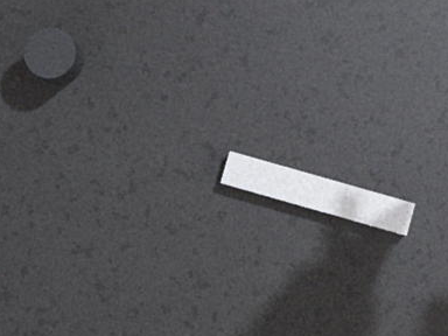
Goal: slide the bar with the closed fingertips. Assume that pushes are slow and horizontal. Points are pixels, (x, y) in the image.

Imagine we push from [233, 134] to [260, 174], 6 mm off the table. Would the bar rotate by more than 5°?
Yes

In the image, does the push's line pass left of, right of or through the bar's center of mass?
Left of it

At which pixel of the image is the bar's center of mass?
[317, 193]

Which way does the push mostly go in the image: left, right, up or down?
down
